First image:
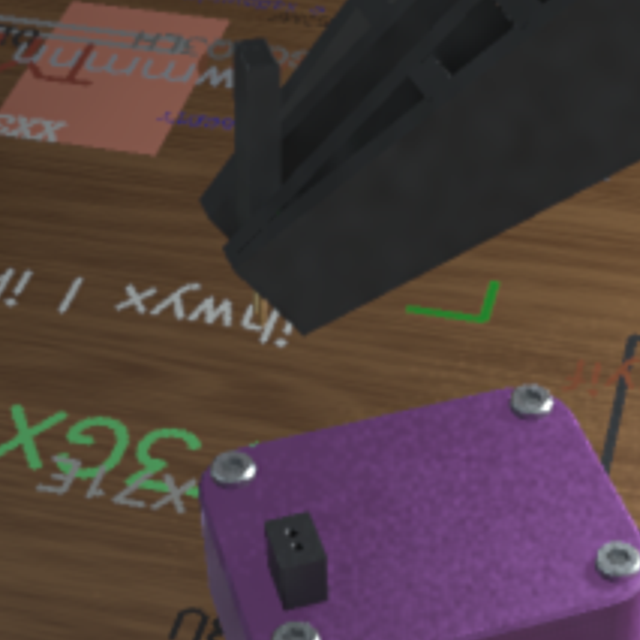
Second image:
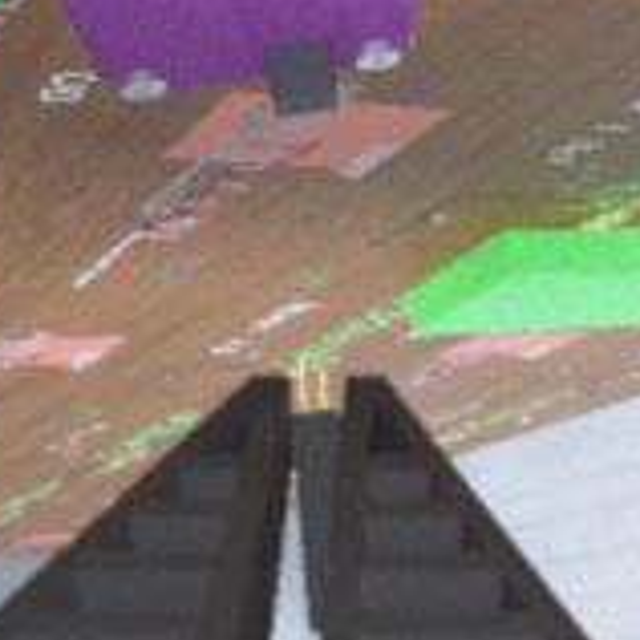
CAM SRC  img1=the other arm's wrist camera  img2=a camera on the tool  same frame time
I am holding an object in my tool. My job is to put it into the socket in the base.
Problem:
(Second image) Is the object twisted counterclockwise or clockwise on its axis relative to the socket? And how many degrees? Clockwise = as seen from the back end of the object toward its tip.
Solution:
Can't tell exactly from this view: somewhere between 28.0° clockwise and 6.0° counterclockwise. A closer look or another angle would help.
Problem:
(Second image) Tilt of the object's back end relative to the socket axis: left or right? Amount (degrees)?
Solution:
left, 2.2°
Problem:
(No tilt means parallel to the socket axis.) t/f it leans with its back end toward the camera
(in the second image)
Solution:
true
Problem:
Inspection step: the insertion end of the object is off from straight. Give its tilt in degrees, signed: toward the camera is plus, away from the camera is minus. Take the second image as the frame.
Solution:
-3.5°
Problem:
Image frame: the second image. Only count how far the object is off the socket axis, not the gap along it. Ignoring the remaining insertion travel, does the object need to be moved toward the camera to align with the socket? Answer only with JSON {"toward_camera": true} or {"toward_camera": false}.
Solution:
{"toward_camera": true}
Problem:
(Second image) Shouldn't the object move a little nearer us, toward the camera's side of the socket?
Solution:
Yes
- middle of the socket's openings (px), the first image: (295,539)
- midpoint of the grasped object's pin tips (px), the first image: (259,318)
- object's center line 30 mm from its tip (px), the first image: (256,89)
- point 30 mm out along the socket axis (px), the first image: (283,363)
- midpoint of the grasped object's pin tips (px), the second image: (310,359)
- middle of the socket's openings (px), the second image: (306,105)
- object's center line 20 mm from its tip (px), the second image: (323,513)
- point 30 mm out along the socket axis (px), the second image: (335,322)
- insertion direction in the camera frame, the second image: [-0.14, -0.96, 0.24]
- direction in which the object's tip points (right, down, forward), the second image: [-0.10, -0.95, 0.30]
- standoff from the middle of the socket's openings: 0.0341 m
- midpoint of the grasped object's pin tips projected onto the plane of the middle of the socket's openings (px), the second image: (278,113)
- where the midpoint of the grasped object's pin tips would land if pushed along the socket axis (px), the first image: (275,521)
